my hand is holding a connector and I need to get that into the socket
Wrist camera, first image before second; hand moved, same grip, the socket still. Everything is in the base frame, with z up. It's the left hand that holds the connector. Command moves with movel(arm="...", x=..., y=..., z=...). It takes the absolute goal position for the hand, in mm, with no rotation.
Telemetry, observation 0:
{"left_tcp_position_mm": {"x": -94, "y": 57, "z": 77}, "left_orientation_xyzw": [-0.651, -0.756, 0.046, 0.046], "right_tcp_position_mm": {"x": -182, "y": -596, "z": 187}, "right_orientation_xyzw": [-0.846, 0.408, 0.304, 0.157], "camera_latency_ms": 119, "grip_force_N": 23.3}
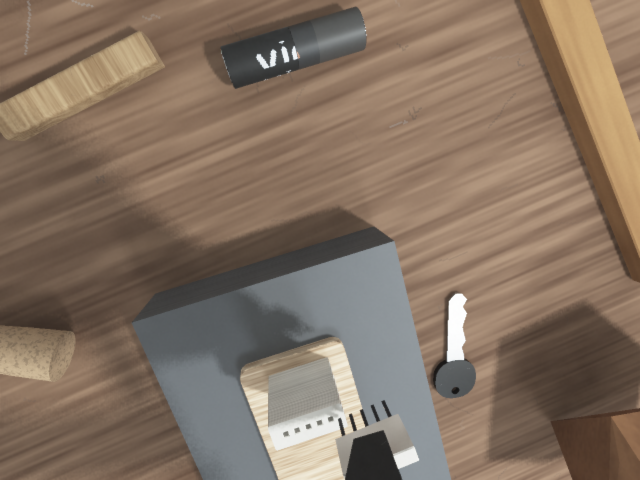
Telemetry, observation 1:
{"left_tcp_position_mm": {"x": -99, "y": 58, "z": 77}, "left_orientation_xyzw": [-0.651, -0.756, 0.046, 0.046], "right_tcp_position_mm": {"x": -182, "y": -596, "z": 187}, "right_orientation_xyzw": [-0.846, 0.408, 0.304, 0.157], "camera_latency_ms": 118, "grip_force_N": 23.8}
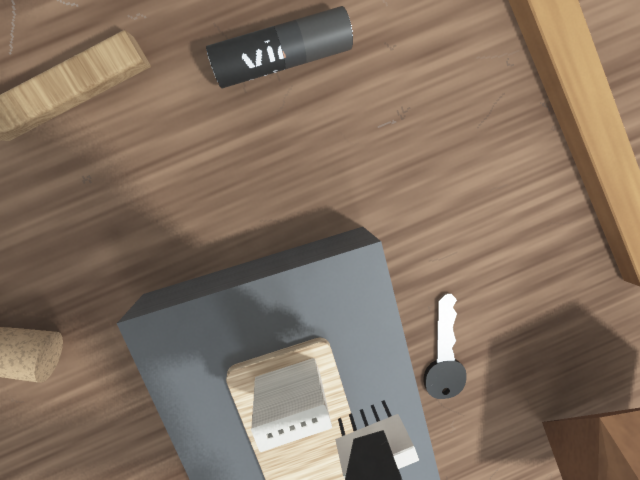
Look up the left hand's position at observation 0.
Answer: {"x": -94, "y": 57, "z": 77}
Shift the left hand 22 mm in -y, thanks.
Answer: movel(arm="left", x=-99, y=36, z=77)
